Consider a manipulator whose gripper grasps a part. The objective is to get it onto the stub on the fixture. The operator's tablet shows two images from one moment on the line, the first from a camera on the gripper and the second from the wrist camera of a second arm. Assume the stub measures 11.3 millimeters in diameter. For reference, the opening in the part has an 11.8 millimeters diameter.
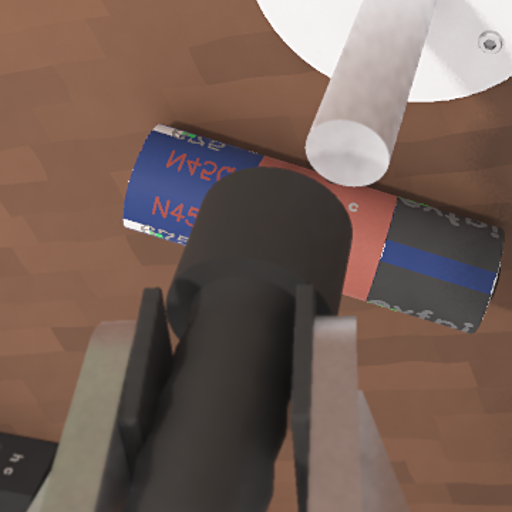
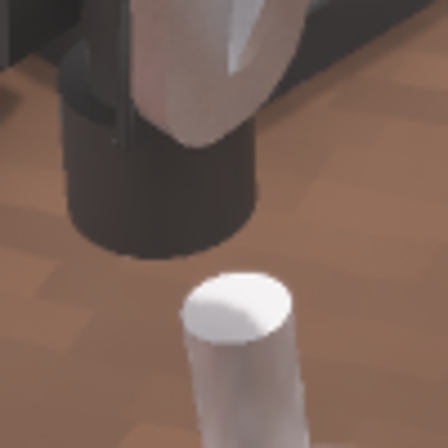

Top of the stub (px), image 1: (347, 153)
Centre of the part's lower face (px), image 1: (276, 225)
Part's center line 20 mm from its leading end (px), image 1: (241, 348)
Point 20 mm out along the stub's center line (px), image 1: (309, 261)
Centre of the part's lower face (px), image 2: (162, 200)
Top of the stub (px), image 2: (236, 307)
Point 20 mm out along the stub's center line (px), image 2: (213, 150)
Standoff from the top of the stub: 12.7 mm
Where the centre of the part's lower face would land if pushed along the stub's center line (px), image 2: (178, 298)
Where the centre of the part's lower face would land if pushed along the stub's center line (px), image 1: (302, 160)
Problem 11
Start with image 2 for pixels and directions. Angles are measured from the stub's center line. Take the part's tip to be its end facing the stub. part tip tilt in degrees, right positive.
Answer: -4.7
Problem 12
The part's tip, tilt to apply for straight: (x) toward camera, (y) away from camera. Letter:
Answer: x
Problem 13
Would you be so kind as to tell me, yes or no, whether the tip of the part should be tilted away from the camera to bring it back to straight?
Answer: No
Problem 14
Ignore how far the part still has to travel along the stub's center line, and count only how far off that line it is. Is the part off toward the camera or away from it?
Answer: away
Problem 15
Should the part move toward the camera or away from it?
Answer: toward
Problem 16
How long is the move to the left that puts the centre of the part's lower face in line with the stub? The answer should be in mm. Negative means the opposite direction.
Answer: -5.8
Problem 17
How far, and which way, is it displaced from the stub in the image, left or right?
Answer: 5.8 mm left
